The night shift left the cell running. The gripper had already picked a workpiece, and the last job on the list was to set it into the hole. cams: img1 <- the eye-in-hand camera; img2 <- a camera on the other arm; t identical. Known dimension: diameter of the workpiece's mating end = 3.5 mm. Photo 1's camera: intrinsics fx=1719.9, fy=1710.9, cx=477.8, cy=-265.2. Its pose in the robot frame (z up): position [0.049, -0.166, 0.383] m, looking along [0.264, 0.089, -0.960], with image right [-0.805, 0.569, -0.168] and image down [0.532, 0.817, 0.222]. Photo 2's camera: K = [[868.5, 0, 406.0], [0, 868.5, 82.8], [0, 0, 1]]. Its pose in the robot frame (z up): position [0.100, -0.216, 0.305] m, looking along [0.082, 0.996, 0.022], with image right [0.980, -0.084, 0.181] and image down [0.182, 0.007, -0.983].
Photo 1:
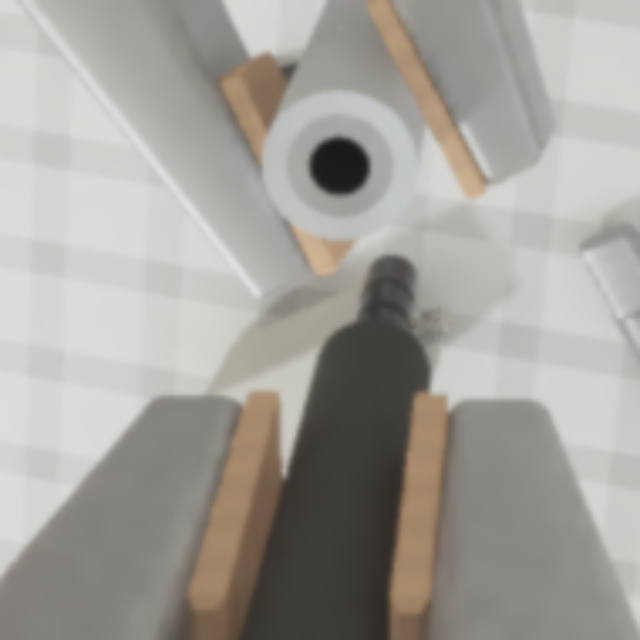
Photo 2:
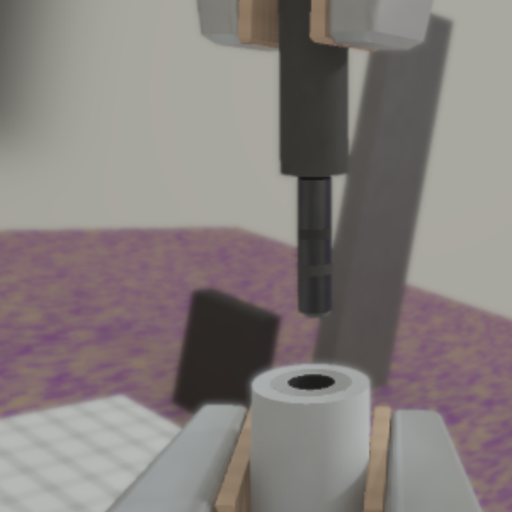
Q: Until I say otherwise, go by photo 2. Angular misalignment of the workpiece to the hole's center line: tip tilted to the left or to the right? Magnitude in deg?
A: right, 1°
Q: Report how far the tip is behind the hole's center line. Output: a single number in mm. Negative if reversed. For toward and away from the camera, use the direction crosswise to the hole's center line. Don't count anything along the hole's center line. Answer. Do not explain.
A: 7
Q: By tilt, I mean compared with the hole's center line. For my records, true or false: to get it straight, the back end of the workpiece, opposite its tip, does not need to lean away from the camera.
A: False
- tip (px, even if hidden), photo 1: (392, 276)
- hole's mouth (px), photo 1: (339, 166)
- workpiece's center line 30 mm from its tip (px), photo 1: (342, 528)
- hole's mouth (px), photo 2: (311, 382)
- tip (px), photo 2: (315, 314)
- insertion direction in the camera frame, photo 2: [-0.02, 1.00, -0.01]
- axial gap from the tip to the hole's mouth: 4 mm
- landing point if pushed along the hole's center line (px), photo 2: (314, 358)
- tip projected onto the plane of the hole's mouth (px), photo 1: (397, 248)
